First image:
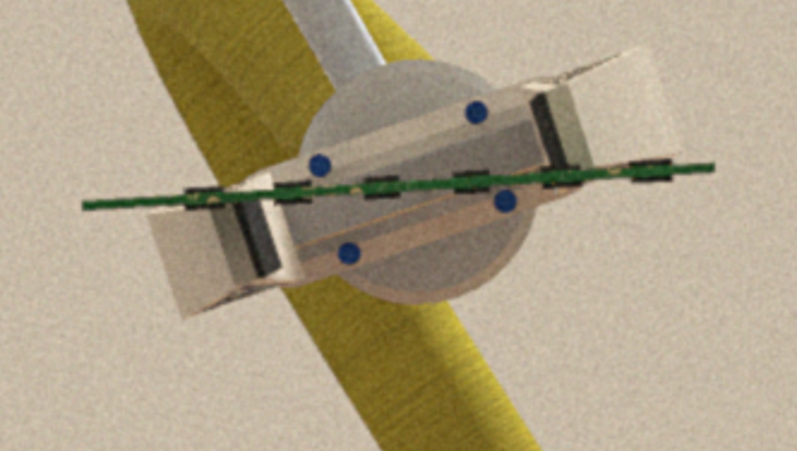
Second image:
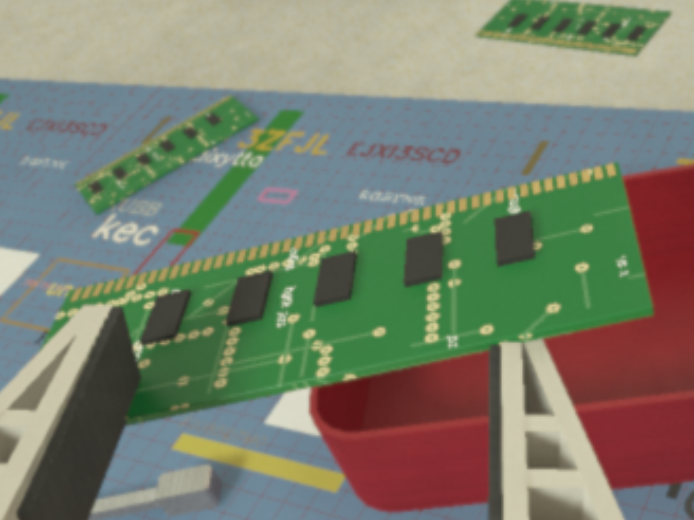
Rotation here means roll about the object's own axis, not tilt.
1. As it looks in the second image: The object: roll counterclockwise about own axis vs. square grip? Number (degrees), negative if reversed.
15
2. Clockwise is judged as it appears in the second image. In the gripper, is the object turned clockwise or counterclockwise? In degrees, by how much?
15° counterclockwise
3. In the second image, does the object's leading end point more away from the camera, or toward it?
Away
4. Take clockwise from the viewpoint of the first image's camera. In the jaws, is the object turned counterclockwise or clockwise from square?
Clockwise
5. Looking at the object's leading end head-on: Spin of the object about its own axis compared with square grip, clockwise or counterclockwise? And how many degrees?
15° clockwise
